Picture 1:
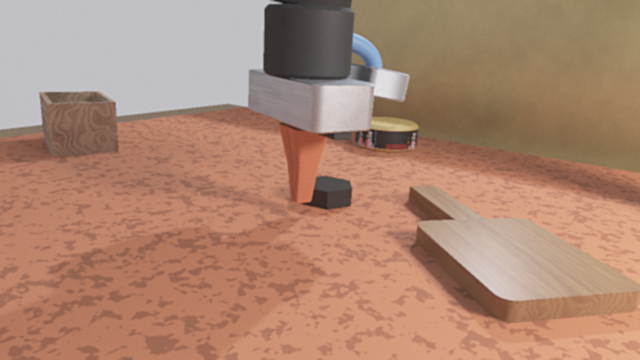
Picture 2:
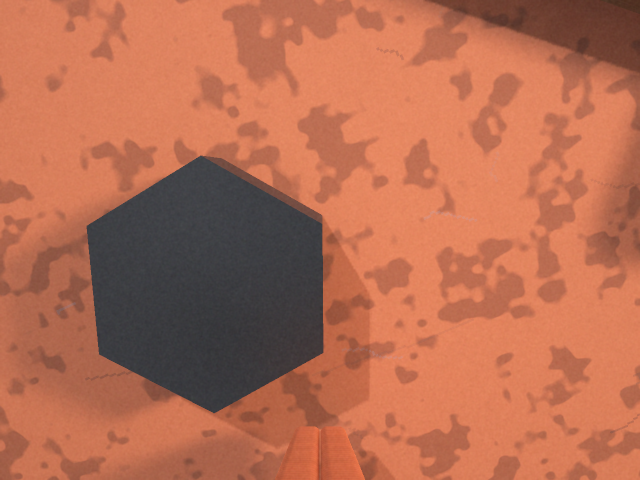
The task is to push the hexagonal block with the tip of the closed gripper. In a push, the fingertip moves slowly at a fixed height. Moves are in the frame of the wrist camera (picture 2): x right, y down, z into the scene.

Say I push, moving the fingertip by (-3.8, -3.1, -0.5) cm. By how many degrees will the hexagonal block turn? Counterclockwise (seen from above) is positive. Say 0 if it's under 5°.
-49
